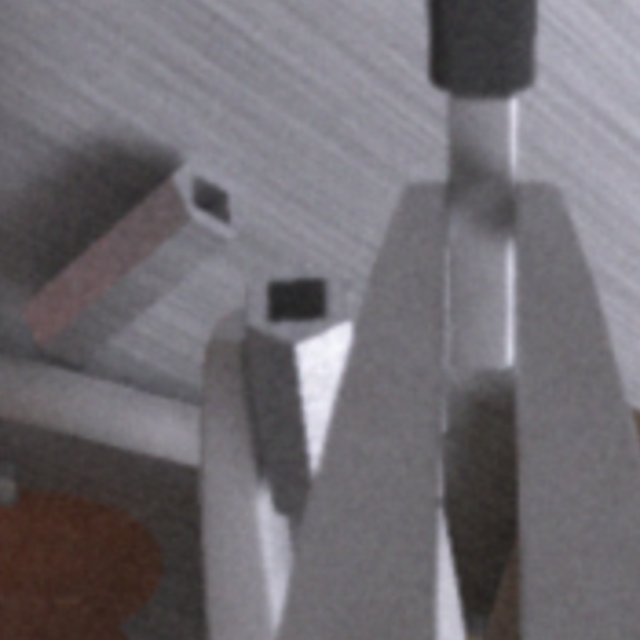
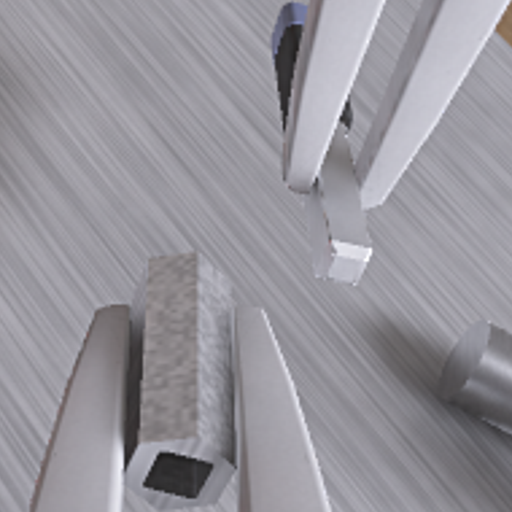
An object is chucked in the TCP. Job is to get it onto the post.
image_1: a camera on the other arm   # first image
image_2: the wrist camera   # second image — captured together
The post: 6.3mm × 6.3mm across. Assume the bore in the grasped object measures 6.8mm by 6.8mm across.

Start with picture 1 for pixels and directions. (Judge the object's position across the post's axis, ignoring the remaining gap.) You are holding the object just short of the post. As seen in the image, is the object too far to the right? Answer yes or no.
No
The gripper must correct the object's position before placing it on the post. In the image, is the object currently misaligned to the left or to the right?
To the left
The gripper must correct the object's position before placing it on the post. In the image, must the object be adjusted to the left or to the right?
To the right
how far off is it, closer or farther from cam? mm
farther, 10.3 mm
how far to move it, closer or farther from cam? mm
closer, 10.3 mm
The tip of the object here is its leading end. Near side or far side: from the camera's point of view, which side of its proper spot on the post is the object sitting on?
Far side
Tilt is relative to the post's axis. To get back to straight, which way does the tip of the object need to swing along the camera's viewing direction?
Away from the camera
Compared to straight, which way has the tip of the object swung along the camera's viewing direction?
Toward the camera
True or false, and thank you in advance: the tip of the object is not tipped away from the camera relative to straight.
True
